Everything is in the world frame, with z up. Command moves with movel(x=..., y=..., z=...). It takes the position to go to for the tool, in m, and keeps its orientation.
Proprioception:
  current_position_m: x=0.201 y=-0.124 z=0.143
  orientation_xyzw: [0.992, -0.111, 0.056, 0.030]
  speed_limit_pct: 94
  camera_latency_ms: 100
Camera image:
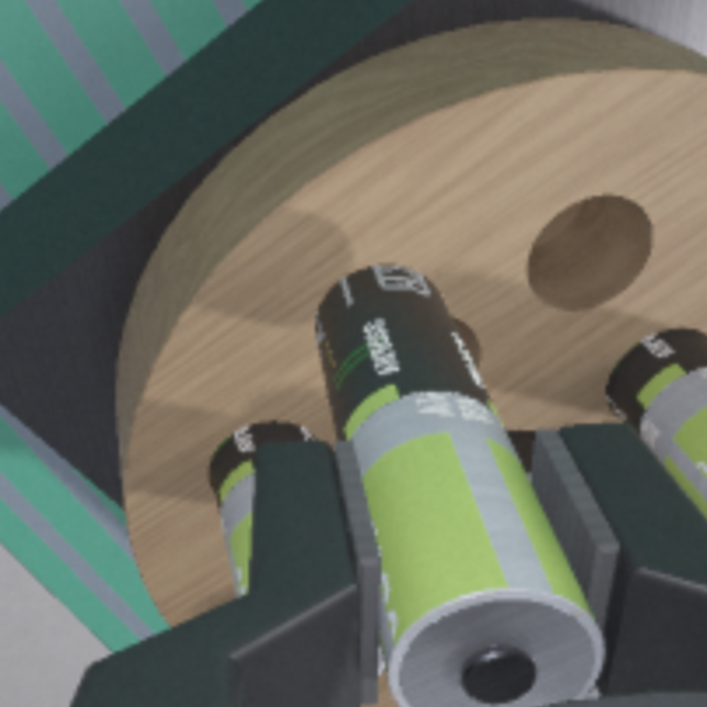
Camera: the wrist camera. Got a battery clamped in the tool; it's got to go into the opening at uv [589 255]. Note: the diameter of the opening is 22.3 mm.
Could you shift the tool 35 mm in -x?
movel(x=0.166, y=-0.124, z=0.143)
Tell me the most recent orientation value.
[0.992, -0.111, 0.056, 0.030]
